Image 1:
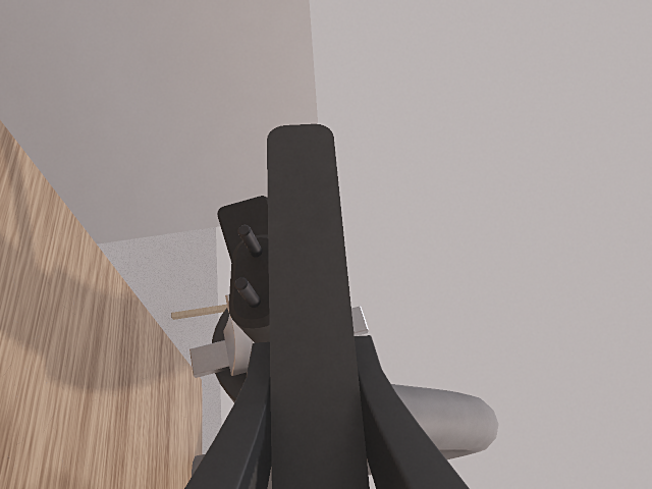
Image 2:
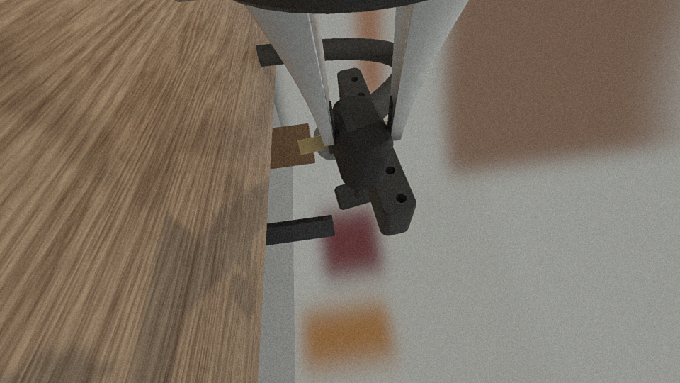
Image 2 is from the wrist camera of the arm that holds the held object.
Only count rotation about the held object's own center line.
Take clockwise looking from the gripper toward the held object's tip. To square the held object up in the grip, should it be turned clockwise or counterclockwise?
Clockwise
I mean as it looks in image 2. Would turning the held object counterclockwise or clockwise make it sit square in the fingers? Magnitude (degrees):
Clockwise, 14 deg
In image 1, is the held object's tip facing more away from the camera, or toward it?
Toward
